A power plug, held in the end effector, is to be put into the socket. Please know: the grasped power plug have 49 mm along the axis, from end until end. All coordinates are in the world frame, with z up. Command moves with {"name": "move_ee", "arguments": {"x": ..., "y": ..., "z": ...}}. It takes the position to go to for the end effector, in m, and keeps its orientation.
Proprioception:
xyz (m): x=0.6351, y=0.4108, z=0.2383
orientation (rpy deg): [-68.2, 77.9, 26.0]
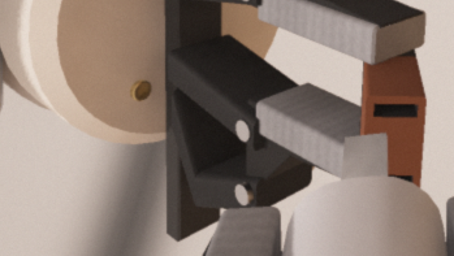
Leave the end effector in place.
{"name": "move_ee", "arguments": {"x": 0.6351, "y": 0.4108, "z": 0.2383}}
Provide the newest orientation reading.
[-68.2, 77.9, 26.0]
